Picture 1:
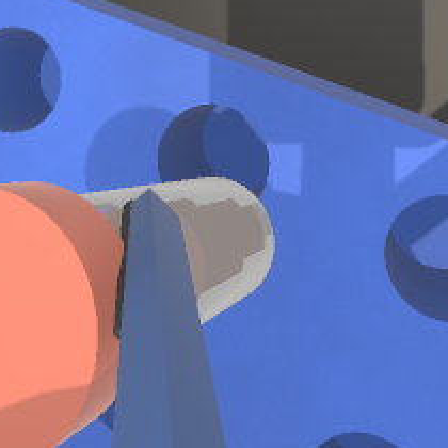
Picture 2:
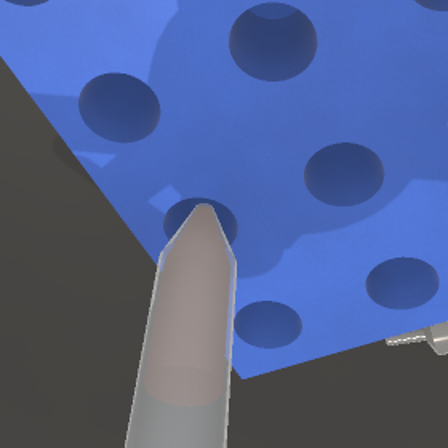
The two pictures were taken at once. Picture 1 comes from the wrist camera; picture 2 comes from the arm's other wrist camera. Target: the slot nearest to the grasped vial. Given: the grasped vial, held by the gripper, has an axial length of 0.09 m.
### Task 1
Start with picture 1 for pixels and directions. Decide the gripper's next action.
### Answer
Swing the grasped vial's rear end 5° right and 5° down in the image, pivoting on its tip. Move the grasped vial 7.5 mm left and 11.3 mm up in the image. Then push it straight in.
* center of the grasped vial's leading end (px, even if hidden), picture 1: (243, 228)
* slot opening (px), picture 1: (212, 161)
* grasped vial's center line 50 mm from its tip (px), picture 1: (143, 265)
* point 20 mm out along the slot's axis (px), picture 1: (188, 175)
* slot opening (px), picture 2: (200, 227)
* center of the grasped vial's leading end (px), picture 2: (204, 209)
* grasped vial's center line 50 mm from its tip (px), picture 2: (183, 386)
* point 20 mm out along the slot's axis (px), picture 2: (192, 278)
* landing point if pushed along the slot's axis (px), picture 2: (206, 192)
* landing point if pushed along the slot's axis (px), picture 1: (250, 221)
